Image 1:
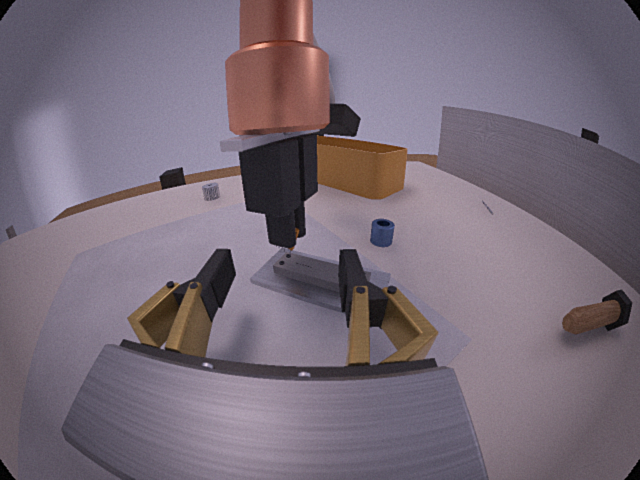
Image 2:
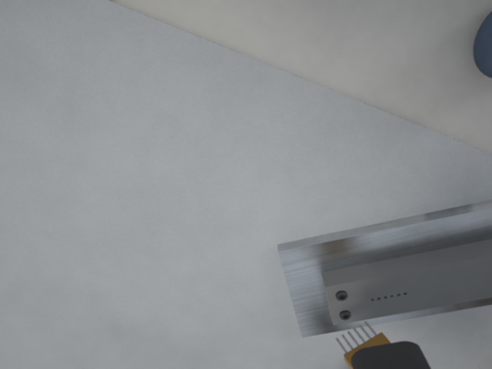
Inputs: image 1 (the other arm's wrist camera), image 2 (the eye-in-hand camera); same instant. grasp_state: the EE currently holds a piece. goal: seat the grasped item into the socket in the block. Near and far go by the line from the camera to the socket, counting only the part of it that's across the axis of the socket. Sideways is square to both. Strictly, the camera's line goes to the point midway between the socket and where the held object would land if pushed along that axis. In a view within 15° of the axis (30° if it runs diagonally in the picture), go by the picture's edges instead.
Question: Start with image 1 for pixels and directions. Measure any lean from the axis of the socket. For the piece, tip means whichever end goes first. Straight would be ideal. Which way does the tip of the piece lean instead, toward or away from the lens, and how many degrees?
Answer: Away from the lens, 17°
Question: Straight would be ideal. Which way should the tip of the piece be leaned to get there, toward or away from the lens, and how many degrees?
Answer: Toward the lens, 17°
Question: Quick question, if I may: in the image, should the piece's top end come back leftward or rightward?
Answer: It should come back 13° leftward.
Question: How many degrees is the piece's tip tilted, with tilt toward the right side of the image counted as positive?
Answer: -13°
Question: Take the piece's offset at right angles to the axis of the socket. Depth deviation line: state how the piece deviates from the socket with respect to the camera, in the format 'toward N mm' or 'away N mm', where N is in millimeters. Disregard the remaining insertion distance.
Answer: away 9 mm
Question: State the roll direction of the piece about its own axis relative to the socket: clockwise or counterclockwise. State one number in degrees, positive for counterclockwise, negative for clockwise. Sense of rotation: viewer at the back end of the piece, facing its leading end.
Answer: 1
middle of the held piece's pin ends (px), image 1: [283, 250]
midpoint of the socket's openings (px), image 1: [304, 265]
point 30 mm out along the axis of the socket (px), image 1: [302, 232]
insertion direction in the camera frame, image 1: [0.01, 0.86, 0.51]
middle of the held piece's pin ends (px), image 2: [351, 330]
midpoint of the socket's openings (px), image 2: [388, 297]
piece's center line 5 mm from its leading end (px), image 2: [359, 341]
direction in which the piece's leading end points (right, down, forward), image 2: [-0.37, -0.44, 0.82]
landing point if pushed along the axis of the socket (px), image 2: [343, 307]
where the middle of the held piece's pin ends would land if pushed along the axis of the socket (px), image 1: [284, 260]
